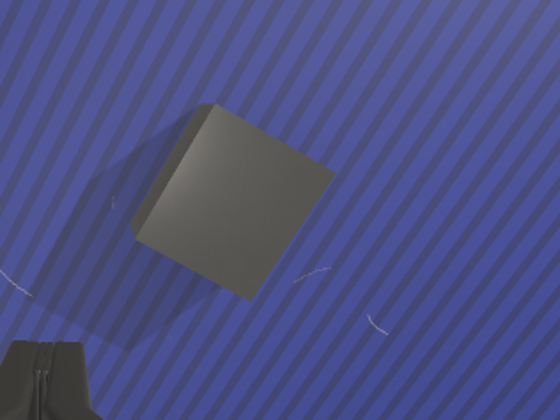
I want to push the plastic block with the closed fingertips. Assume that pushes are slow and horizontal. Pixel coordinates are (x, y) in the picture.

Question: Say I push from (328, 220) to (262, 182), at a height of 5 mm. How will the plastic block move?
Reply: It slides, and turns counterclockwise by about 30° (seen from above).
